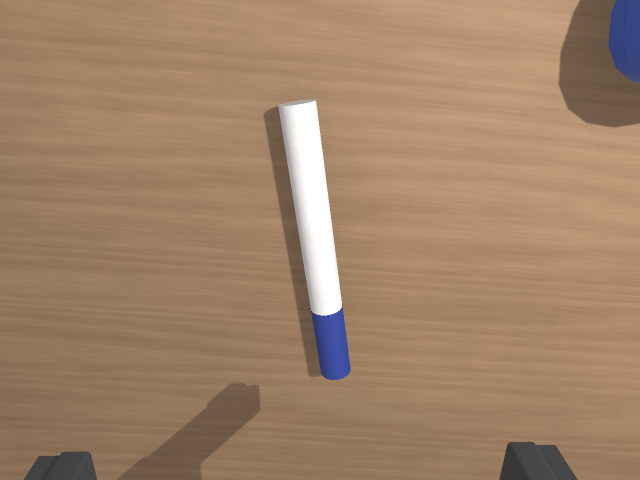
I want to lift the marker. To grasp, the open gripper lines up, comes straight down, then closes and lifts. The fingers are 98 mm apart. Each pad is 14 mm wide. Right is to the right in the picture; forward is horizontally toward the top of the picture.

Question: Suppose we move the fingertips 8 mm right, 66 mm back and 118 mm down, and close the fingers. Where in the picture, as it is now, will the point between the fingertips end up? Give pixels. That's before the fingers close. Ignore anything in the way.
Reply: [317, 372]

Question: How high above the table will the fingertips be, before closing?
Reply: 8 mm

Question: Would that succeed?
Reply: Yes
